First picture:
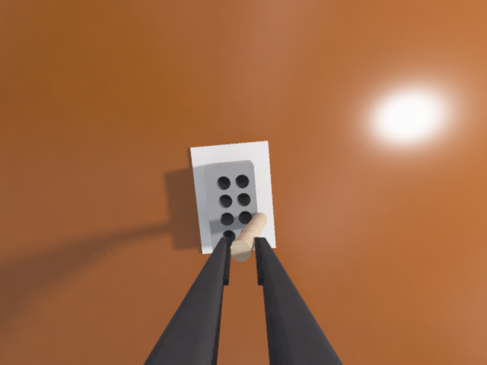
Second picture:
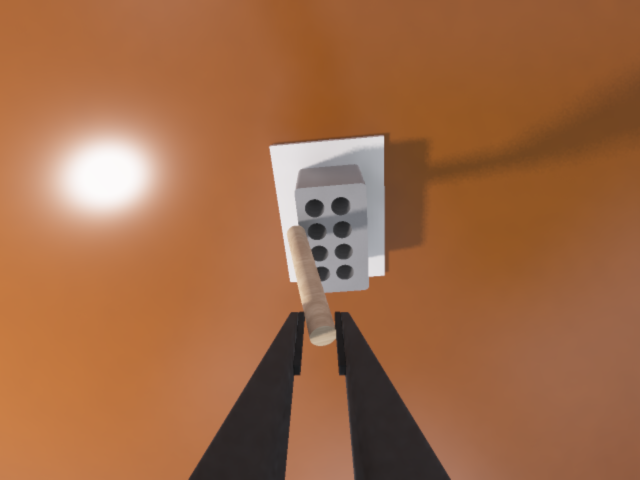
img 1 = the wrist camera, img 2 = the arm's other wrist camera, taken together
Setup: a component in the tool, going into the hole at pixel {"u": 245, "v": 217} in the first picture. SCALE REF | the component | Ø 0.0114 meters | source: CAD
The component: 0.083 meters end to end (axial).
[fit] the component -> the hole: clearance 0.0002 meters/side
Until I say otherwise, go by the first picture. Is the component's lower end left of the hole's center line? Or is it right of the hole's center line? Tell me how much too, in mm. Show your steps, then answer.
Tip at x=260, y=219, hole at x=245, y=217
Gap along the axis ≈ 3.1 mm
Pushed straight in, it lands at x=260, y=218
Its miss has a component of 14.8 px right
Scale that way ≈ 1.17 px/mm
Offset = 14.8 / 1.17 = 12.6 mm
Final answer: right, 12.6 mm
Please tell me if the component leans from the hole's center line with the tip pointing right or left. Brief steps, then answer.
Tip at x=260, y=219
50 mm back along its center line: x=250, y=234
If it were straight, that would be at x=265, y=240
The difference has a component of 13.9 px left
At about 1.53 px/mm, that's 13.9 / 1.53 = 9.1 mm
Its tail end leans asin(9.1 / 50) = 10° that way, so its tip points right
Final answer: right
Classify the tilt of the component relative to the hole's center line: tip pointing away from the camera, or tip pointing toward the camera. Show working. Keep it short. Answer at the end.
Tip at x=260, y=219
50 mm back along its center line: x=250, y=234
If it were straight, that would be at x=265, y=240
The difference has a component of 7.0 px toward the camera
At about 1.47 px/mm, that's 7.0 / 1.47 = 4.8 mm
Its tail end leans asin(4.8 / 50) = 6° that way, so its tip points away from the camera
Final answer: away
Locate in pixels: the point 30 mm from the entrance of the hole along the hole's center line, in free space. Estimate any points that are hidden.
x=245, y=228
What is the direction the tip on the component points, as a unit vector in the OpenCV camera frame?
[0.19, -0.07, 0.98]
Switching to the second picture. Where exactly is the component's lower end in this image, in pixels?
x=296, y=233
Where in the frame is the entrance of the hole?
x=317, y=231
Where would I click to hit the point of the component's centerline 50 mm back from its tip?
x=309, y=285
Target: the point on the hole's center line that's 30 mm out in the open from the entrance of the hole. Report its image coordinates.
x=316, y=256
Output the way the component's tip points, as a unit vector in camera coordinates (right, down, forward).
[-0.19, -0.52, 0.83]
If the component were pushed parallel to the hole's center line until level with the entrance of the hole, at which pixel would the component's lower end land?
x=296, y=231
